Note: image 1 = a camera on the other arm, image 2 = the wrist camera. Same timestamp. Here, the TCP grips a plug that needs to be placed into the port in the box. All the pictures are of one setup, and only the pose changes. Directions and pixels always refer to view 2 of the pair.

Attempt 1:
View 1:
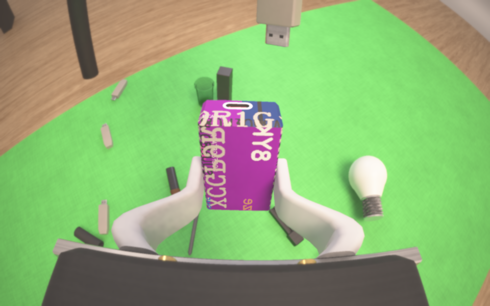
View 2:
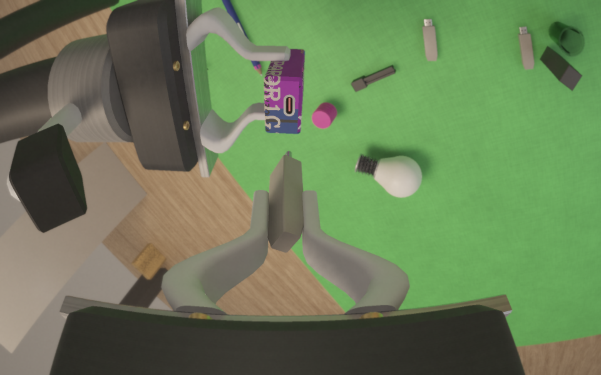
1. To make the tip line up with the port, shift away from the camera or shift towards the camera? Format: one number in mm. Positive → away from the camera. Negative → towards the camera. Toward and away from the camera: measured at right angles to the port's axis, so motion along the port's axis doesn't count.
-12.2
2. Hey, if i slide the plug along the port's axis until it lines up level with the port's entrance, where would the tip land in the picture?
[289, 129]
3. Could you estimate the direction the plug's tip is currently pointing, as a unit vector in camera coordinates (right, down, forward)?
[-0.03, -0.66, 0.75]
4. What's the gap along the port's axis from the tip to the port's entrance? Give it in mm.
23.5 mm

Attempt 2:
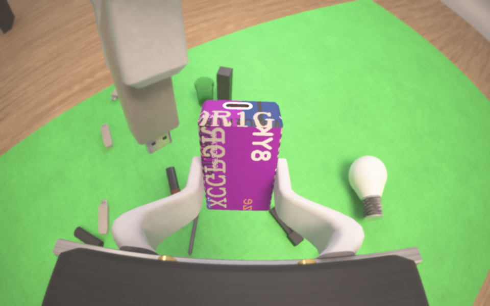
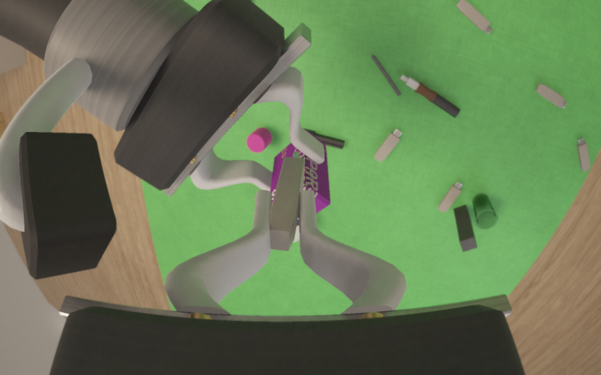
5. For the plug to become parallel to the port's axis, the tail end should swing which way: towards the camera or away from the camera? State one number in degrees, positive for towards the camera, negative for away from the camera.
-5
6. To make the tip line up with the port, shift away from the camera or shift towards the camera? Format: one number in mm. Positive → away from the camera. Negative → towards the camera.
+33.8
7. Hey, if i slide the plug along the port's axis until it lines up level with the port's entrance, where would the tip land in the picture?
[296, 159]
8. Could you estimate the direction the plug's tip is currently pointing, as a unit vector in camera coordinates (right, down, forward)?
[0.11, -0.63, 0.77]
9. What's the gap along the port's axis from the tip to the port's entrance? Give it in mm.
0.5 mm

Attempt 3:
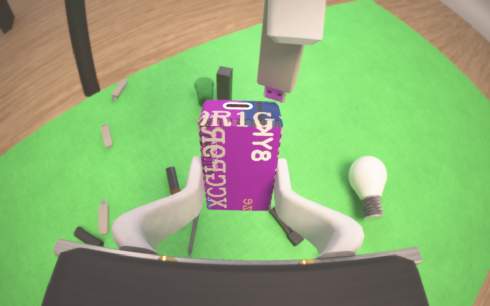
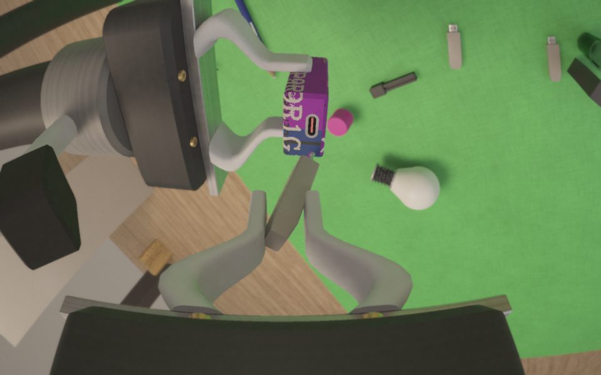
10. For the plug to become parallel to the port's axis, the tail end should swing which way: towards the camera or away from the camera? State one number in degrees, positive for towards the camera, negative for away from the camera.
+1
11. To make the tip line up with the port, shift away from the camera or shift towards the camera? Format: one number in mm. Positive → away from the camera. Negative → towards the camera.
-13.2
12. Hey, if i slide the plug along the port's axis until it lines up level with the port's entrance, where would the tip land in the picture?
[309, 153]
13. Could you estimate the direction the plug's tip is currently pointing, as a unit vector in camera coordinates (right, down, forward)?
[0.27, -0.65, 0.71]
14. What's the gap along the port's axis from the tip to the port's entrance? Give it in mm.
3.6 mm

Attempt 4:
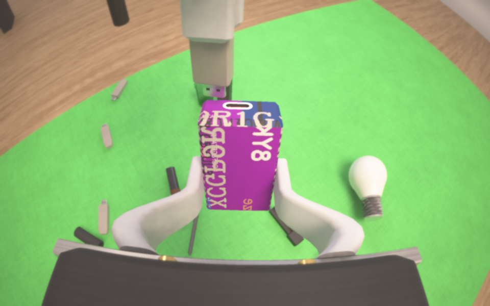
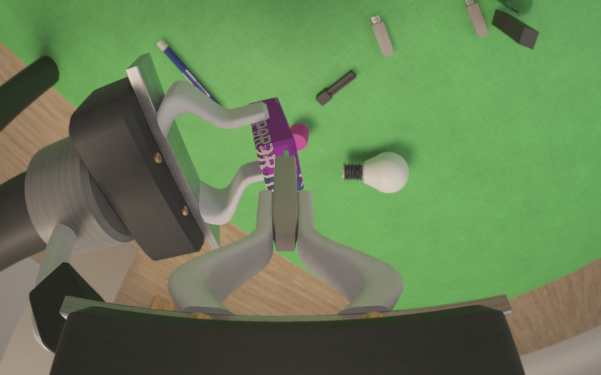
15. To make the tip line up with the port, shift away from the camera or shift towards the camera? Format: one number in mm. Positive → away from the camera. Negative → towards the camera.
+8.4
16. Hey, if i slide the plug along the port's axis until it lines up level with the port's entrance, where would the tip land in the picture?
[283, 152]
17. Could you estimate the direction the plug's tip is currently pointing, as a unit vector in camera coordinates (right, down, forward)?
[-0.03, -0.66, 0.75]
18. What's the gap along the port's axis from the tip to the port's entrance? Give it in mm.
4.3 mm
